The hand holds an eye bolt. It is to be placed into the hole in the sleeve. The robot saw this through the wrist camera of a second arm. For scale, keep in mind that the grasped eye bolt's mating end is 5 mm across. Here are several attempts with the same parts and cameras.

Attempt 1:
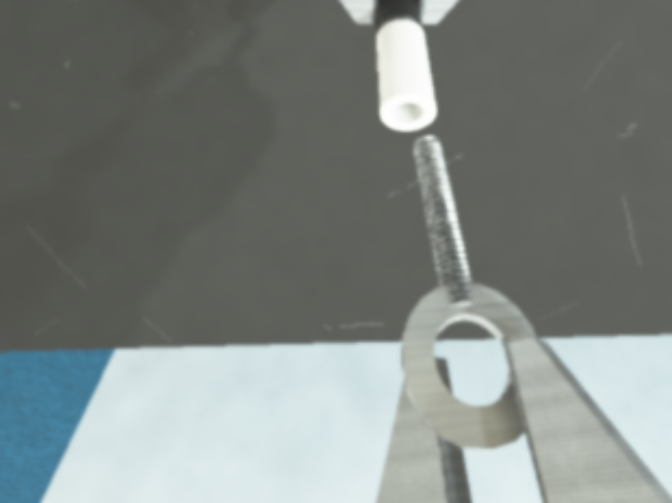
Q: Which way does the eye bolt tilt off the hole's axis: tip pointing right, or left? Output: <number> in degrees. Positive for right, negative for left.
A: -3.7
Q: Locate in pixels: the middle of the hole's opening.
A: x=408, y=112

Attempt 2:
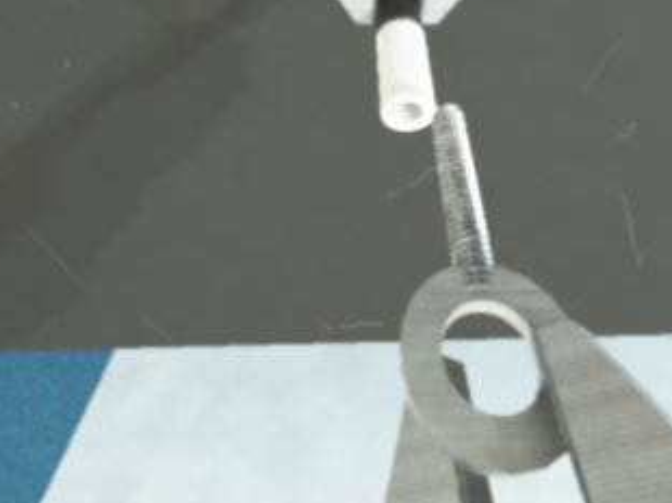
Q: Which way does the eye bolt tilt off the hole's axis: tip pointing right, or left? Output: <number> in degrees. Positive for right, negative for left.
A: 0.3
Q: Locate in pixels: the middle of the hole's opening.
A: x=408, y=112

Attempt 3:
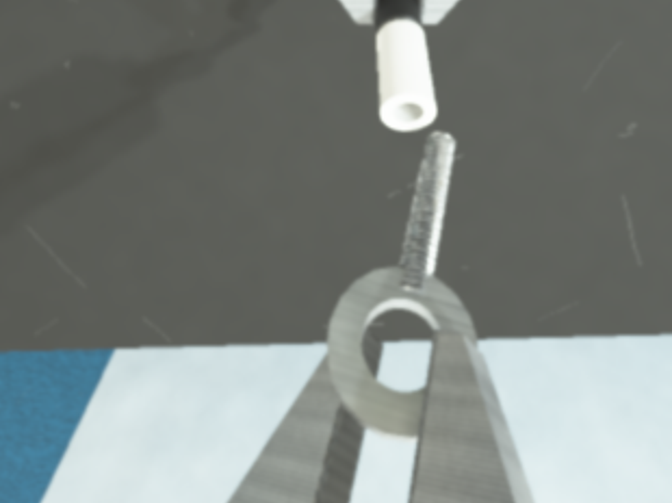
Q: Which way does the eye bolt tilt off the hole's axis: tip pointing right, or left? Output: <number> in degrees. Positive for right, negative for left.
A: 15.7
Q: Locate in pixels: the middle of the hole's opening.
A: x=408, y=112

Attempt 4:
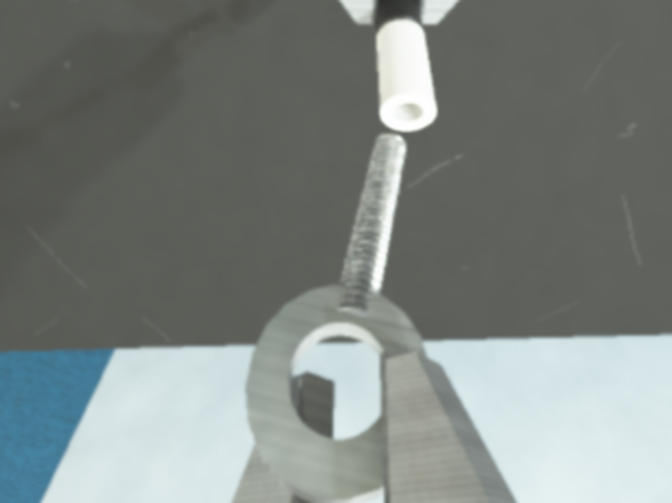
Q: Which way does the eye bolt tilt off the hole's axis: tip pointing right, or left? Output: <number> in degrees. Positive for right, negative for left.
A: 11.7
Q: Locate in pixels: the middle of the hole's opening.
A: x=408, y=112

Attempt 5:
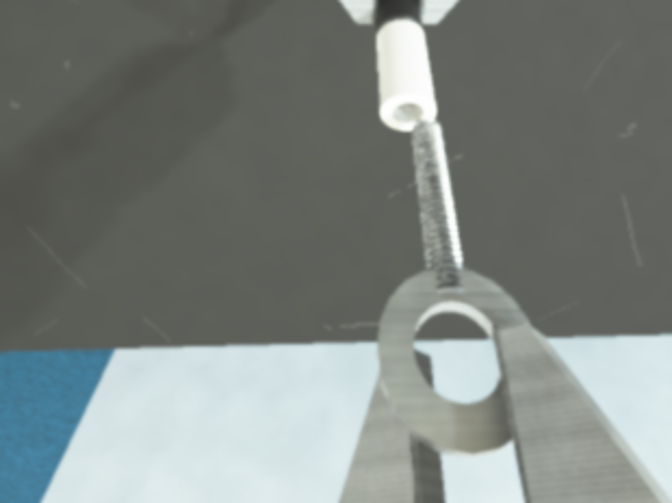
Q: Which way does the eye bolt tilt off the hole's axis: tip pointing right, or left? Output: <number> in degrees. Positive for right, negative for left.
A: 0.0
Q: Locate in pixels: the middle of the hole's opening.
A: x=408, y=112

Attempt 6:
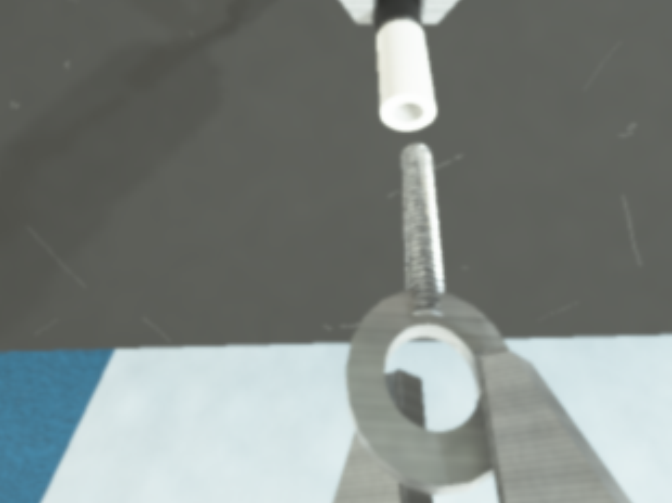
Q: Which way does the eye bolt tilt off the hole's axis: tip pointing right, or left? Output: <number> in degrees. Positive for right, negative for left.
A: 2.1
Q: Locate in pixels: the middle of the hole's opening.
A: x=408, y=112

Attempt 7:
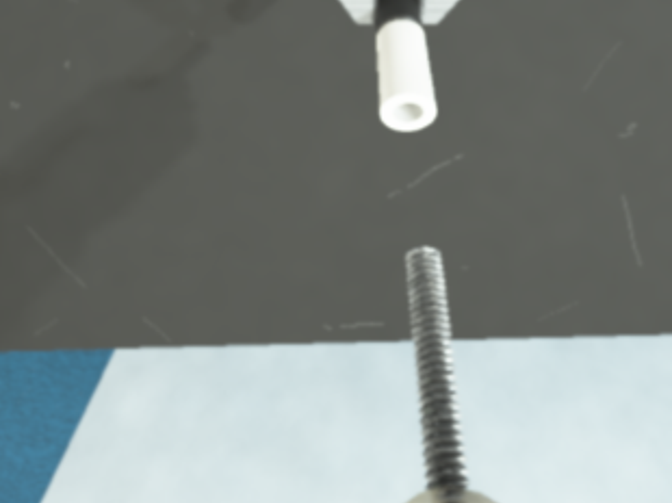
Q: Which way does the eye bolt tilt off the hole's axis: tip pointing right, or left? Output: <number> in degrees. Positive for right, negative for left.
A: 0.0
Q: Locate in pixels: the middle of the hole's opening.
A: x=408, y=112

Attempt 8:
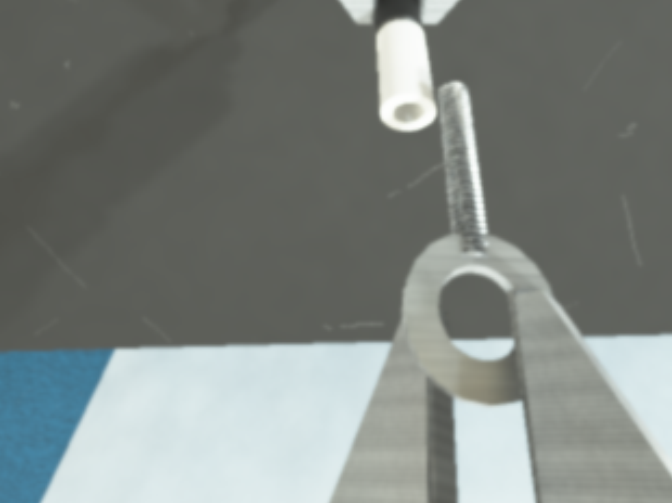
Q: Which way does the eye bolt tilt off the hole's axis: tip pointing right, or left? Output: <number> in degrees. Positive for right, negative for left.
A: 3.5
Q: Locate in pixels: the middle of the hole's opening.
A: x=408, y=112
